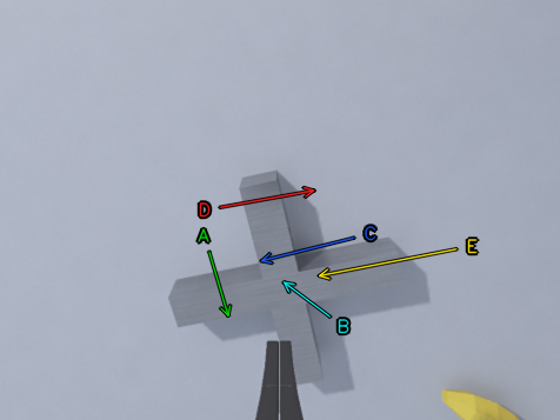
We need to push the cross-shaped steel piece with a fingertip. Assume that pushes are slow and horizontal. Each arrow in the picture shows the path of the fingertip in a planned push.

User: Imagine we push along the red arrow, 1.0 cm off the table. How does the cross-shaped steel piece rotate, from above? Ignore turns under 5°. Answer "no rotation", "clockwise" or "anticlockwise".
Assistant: clockwise
